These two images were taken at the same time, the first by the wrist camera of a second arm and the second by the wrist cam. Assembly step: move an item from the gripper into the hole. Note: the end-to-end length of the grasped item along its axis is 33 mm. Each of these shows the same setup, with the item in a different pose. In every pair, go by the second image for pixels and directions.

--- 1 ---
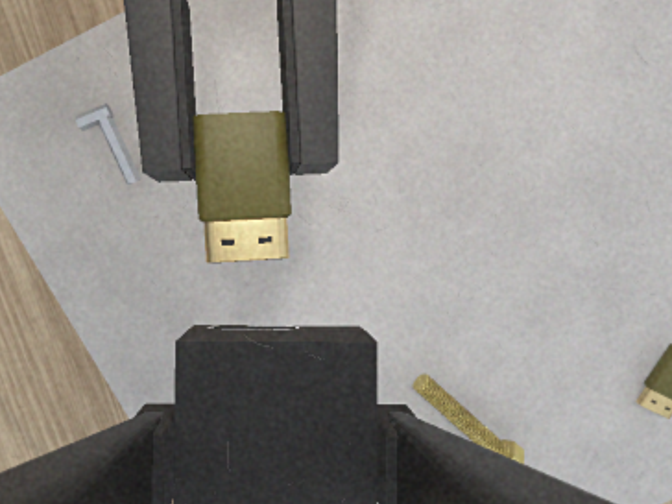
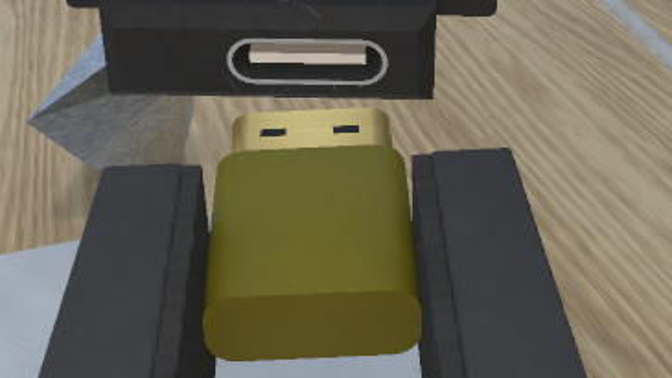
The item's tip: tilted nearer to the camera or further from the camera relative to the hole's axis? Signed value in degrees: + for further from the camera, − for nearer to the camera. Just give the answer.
3
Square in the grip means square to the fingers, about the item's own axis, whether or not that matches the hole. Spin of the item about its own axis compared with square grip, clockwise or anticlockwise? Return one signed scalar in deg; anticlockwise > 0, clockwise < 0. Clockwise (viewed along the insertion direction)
0
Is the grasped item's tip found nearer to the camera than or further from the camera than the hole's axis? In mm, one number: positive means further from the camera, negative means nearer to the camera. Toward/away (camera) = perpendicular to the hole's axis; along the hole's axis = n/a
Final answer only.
-1.3
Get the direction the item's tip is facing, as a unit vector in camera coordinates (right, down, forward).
[-0.01, -0.46, 0.89]

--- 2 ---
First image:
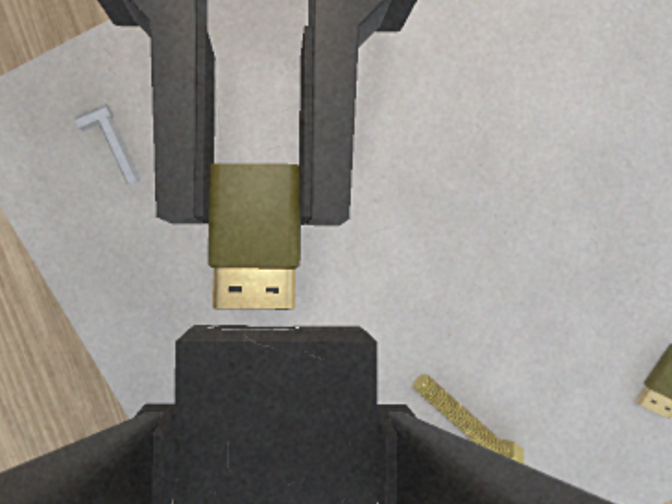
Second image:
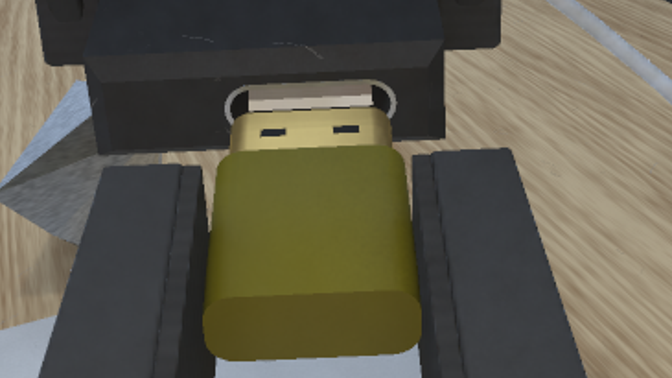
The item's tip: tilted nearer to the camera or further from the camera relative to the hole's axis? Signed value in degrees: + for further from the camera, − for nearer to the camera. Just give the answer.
0
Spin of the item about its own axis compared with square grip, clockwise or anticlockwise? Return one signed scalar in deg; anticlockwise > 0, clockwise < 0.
0
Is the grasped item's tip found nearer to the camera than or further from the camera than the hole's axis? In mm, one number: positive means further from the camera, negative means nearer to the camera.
0.0
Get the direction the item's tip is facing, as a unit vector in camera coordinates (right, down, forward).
[-0.01, -0.46, 0.89]

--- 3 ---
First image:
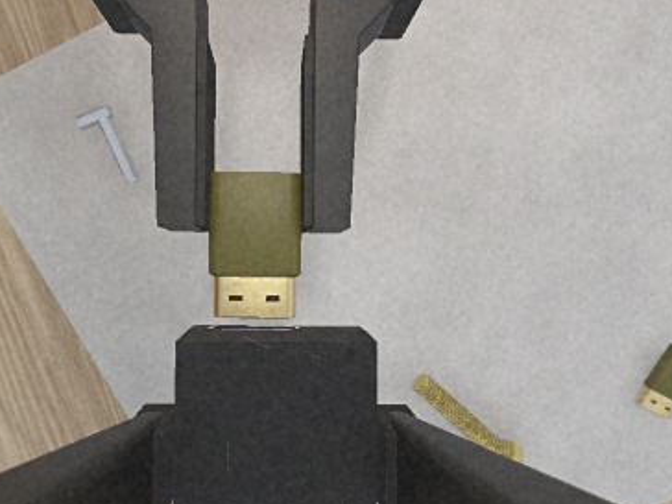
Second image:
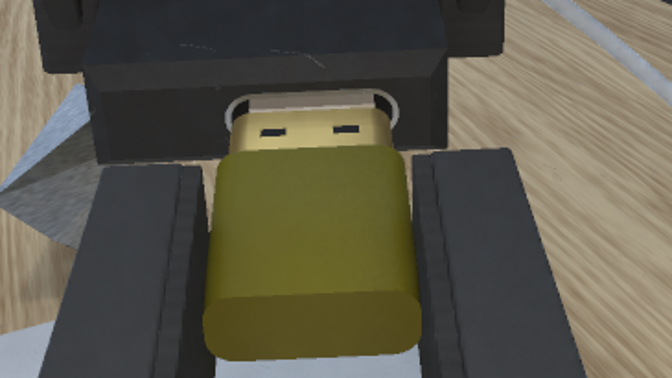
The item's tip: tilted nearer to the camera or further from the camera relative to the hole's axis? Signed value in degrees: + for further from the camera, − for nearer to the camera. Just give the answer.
0
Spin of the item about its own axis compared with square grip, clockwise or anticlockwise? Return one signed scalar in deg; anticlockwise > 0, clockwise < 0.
0
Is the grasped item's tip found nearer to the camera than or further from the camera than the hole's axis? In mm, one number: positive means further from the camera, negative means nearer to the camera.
-0.1
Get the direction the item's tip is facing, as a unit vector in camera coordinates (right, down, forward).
[-0.01, -0.46, 0.89]

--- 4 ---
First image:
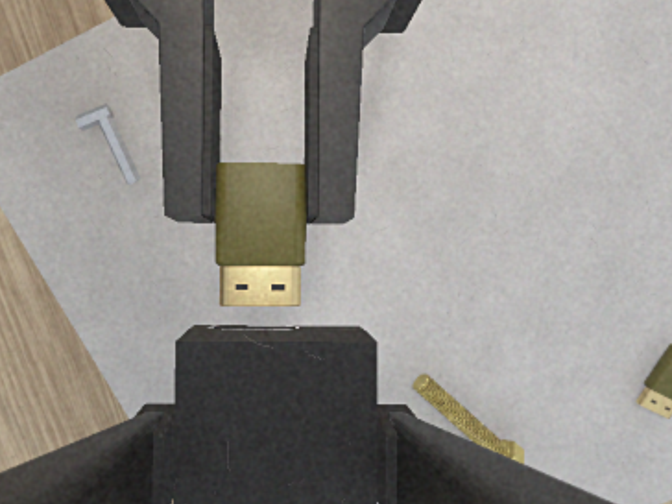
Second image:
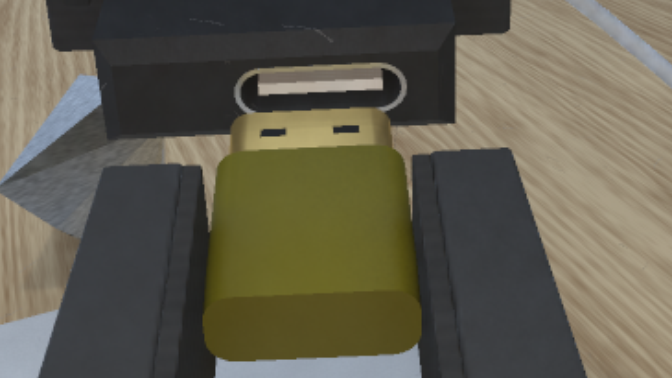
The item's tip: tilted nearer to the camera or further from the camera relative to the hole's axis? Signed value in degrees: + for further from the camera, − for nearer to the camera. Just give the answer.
0
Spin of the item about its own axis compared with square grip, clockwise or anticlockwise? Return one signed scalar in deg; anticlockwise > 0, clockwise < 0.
0
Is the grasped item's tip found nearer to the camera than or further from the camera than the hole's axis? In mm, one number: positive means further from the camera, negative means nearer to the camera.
2.0
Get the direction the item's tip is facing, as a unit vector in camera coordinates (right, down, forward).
[-0.01, -0.46, 0.89]
